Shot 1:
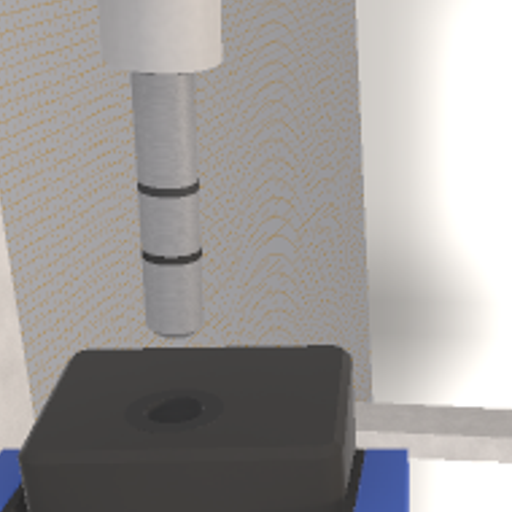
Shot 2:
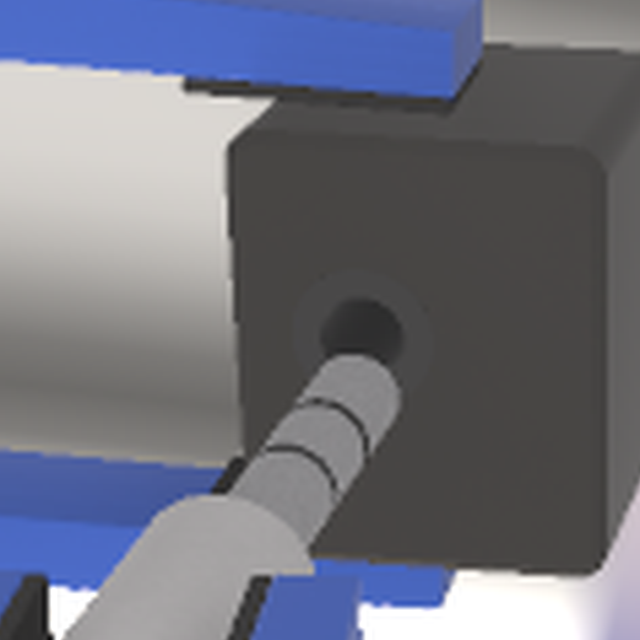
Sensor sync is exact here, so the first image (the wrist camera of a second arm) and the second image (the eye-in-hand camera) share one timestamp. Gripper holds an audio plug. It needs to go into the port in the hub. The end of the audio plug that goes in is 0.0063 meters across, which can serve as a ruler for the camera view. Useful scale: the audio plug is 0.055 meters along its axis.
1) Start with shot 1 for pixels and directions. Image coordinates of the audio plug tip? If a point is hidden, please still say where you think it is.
(175, 330)
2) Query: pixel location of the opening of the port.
(174, 410)
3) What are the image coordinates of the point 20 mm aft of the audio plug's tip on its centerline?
(166, 155)
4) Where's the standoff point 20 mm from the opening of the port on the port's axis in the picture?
(154, 241)
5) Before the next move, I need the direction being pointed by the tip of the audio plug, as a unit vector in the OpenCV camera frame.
[-0.07, 0.86, 0.51]
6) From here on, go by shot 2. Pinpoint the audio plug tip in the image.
(361, 388)
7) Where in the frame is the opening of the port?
(362, 338)
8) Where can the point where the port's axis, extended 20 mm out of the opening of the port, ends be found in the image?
(289, 431)
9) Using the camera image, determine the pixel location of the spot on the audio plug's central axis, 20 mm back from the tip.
(276, 508)
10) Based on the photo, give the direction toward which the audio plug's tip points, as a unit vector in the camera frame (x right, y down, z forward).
[0.17, -0.48, 0.86]
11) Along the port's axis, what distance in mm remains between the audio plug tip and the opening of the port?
8.9 mm
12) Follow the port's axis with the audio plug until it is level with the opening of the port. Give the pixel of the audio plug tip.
(391, 348)
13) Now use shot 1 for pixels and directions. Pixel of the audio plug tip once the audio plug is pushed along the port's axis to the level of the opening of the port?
(183, 401)
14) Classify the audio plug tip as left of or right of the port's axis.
right
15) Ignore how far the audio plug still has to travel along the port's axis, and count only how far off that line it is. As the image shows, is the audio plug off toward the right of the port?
Yes
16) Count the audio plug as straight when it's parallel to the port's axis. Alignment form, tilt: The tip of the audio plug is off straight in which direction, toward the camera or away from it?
The tip is off straight by 2° away from the camera.
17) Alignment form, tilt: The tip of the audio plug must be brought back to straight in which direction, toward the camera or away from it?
The tip must be brought back 2° toward the camera.
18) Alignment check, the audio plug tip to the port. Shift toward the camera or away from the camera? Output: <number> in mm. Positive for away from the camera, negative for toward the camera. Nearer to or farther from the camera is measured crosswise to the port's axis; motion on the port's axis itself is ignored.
-2.0
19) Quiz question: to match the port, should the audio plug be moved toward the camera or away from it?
Toward it
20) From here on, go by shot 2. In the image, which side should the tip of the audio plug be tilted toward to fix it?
Left
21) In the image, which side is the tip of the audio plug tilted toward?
Right
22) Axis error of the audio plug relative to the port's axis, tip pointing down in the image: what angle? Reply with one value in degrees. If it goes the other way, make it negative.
-4
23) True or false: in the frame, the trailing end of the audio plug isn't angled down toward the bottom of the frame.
False
